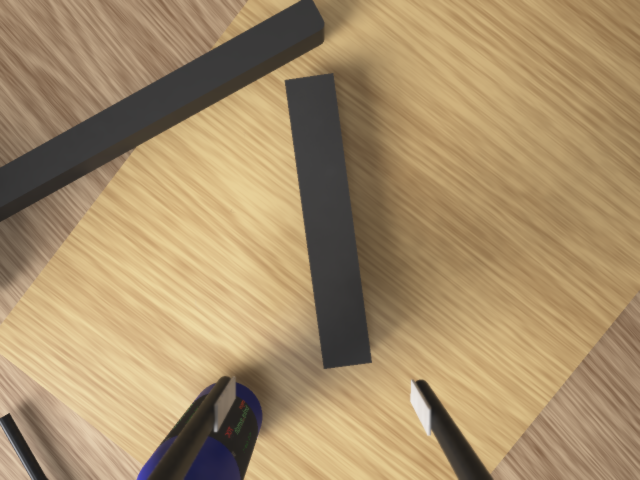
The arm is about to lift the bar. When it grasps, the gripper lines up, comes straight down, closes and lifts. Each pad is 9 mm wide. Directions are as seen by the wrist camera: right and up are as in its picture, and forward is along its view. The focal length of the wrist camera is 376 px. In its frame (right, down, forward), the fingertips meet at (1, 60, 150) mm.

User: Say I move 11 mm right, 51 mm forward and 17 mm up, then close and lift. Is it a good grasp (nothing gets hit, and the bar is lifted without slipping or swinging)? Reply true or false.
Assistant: true
